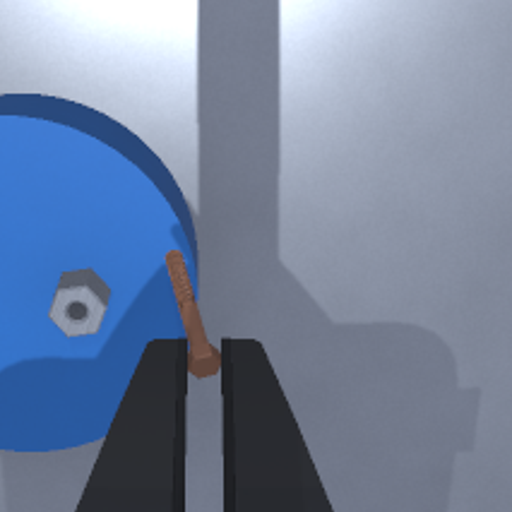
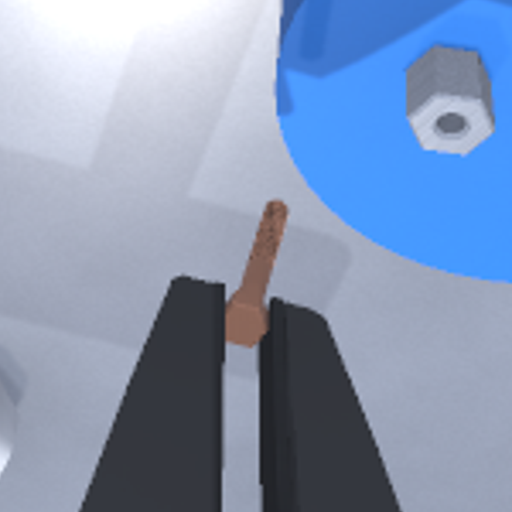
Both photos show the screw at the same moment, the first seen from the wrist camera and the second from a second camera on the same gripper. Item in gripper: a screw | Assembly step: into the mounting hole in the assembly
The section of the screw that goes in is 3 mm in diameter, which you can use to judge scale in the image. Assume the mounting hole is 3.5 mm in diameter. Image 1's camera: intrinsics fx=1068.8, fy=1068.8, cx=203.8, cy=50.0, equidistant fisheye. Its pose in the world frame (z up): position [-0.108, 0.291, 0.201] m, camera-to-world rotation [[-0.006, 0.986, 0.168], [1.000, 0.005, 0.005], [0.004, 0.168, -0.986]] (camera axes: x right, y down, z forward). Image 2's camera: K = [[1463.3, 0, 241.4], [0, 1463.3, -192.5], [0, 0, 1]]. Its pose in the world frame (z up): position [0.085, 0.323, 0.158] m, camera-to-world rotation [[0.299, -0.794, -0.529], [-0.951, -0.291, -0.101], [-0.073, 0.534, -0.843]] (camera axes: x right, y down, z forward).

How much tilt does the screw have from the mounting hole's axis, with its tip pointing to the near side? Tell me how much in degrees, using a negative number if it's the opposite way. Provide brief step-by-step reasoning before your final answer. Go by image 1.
Tip at x=173, y=256
20 mm back along its center line: x=197, y=338
If it were straight, that would be at x=170, y=303
The difference has a component of 33.6 px to the far side
At about 6.07 px/mm, that's 33.6 / 6.07 = 5.5 mm
Its back end leans asin(5.5 / 20) = 16° that way, so its tip points to the near side
Answer: 16
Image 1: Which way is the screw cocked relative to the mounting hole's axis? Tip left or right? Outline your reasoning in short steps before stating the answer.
Tip at x=173, y=256
20 mm back along its center line: x=197, y=338
If it were straight, that would be at x=170, y=303
The difference has a component of 33.5 px right
At about 6.7 px/mm, that's 33.5 / 6.7 = 5.0 mm
Its back end leans asin(5.0 / 20) = 14° that way, so its tip points left
Answer: Left
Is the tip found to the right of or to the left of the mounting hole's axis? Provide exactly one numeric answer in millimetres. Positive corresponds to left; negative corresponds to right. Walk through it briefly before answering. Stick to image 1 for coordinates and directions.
Tip at x=173, y=256, mounting hole at x=76, y=312
Gap along the axis ≈ 7.4 mm
Pushed straight in, it lands at x=174, y=240
Its miss has a component of 83.6 px right
Scale that way ≈ 5.75 px/mm
Offset = 83.6 / 5.75 = 14.5 mm
Answer: -14.5
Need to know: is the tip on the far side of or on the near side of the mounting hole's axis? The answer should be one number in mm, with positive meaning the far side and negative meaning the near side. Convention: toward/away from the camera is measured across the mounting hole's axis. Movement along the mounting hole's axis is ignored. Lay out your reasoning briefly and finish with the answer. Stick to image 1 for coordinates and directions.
Image 1: tip at x=173, y=256, mounting hole at x=76, y=312
Image 2: tip at x=277, y=210, mounting hole at x=451, y=126
Let g be the gap along the axis, d the offset away from image 1's camera, and s the offset to the right in image 1
s ≈ 14.5 mm
In image 1 it looks -13.2 mm out along the axis: 0.42 g + 0.91 d - 0.08 s = -13.2
In image 2 it looks 9.0 mm out along the axis: 0.7 g - 0.59 d - 0.41 s = 9.0
Solving: g = 7.3 mm, d = -16.6 mm
Answer: -16.6
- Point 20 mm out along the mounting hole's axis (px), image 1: x=63, y=362
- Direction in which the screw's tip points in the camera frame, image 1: [-0.20, -0.47, 0.86]
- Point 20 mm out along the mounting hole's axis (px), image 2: x=460, y=258
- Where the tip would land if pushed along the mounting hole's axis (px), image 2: x=280, y=164
